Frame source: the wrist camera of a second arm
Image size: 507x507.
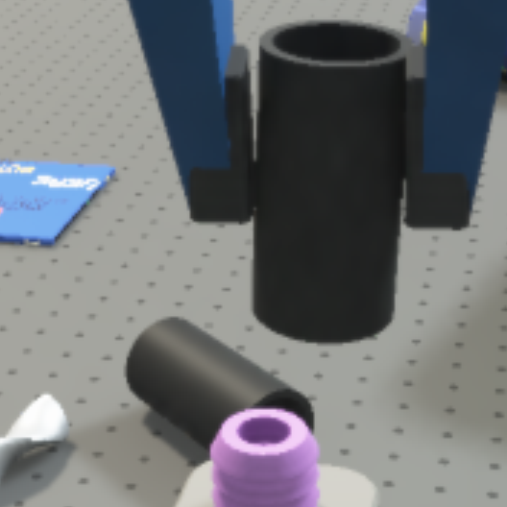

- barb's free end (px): [263, 430]
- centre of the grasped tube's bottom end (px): [322, 309]
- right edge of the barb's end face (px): [306, 430]
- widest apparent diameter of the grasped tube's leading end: 142 px
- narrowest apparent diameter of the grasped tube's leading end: 67 px
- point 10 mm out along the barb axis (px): [262, 376]
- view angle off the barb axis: 58°
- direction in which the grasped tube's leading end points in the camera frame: [0.00, 0.92, 0.40]
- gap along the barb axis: 22.8 mm
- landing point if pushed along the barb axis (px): [323, 437]
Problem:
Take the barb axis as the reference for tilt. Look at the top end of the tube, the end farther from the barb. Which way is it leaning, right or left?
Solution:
Right
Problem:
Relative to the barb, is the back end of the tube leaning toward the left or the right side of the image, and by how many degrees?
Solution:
Toward the right side, 3 degrees
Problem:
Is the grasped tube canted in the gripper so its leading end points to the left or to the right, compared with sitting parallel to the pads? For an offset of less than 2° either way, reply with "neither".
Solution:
left
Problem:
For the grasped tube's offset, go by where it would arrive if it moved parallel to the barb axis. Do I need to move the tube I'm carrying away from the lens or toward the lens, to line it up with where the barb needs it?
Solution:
I need to move it away from the lens.
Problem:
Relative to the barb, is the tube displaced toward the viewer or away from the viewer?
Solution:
Toward the viewer
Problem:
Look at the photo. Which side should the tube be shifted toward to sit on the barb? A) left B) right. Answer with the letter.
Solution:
A
